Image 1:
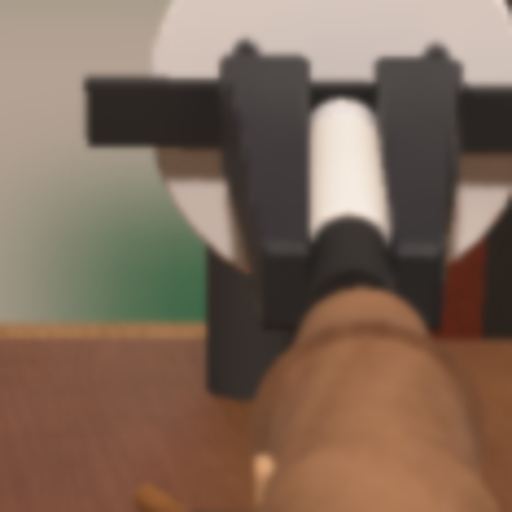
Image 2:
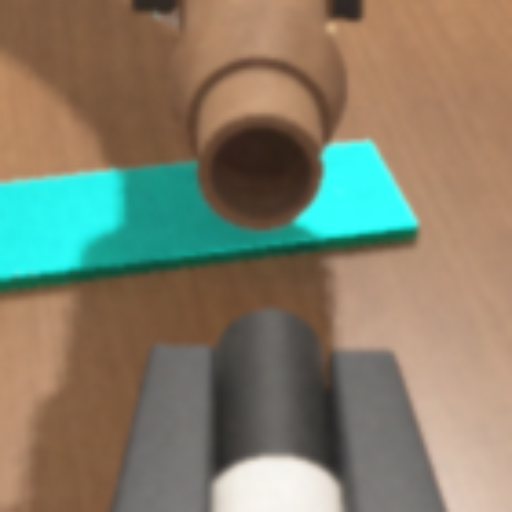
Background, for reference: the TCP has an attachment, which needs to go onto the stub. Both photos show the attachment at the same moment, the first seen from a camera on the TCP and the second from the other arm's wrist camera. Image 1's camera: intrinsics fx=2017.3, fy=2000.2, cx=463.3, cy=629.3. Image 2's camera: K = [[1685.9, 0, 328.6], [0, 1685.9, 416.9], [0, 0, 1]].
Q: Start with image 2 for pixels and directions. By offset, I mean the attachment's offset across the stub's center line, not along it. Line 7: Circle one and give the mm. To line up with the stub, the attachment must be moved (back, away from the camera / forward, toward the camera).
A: Back, away from the camera, 5.2 mm
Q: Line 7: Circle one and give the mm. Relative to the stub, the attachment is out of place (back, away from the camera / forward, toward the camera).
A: Forward, toward the camera, 5.2 mm
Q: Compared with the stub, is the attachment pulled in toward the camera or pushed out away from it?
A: Pulled in
